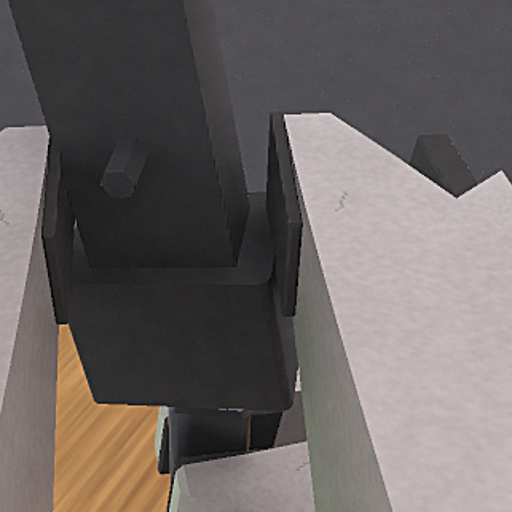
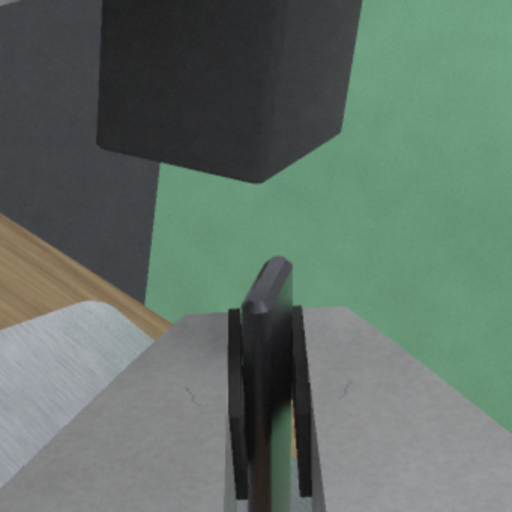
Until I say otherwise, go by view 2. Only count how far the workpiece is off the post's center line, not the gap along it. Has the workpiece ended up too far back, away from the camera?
Yes
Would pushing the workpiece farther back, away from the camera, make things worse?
Yes
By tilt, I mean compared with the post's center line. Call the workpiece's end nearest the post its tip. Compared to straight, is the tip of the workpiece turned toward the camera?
Yes
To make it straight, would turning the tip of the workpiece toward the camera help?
No
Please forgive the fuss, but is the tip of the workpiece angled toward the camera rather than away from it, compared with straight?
Yes
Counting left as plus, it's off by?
3.3 mm
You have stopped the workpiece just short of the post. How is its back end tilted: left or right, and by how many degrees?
Right, 7.8°
